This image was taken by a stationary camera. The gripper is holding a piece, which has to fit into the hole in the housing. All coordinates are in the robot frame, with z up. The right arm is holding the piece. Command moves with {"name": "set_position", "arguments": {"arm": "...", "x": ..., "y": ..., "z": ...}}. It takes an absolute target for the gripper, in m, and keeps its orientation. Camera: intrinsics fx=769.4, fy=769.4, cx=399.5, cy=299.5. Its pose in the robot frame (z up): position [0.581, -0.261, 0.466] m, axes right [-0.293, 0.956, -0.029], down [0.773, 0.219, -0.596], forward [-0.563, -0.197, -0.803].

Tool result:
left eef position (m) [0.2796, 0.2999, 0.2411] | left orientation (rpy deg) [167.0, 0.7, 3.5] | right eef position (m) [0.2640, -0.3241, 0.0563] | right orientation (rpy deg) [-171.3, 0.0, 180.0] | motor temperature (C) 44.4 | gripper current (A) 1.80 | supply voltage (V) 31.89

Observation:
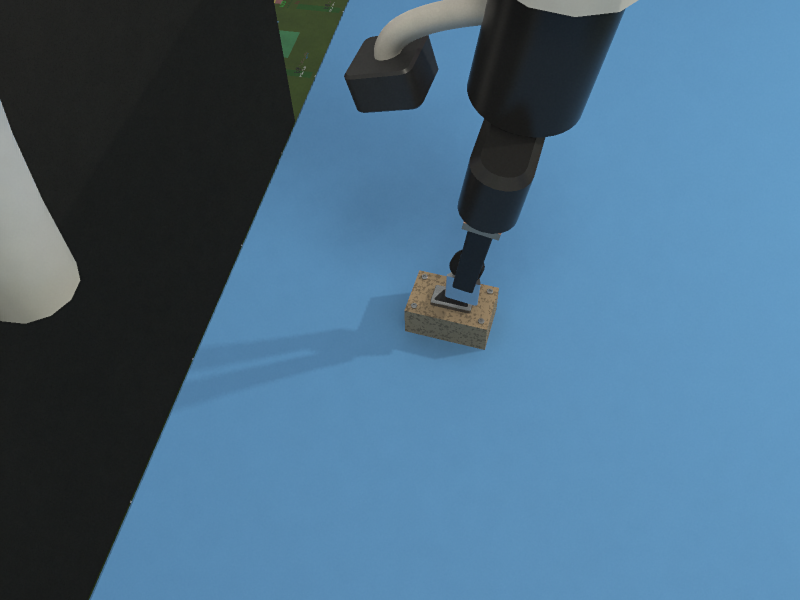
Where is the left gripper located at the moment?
[0.2796, 0.2999, 0.2411]

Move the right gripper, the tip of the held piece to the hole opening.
{"name": "set_position", "arguments": {"arm": "right", "x": 0.2580, "y": -0.3326, "z": 0.0449}}
